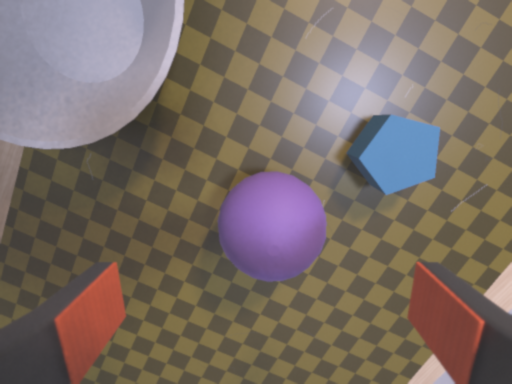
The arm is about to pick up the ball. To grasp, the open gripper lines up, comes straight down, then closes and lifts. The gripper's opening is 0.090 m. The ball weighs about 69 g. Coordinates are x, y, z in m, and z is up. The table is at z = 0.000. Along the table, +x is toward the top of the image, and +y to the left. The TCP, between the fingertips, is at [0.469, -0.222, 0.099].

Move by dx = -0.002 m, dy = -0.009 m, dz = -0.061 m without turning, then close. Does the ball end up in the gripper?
Yes.

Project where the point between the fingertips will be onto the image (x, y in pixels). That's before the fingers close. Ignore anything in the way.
[280, 222]

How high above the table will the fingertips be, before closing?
0.038 m
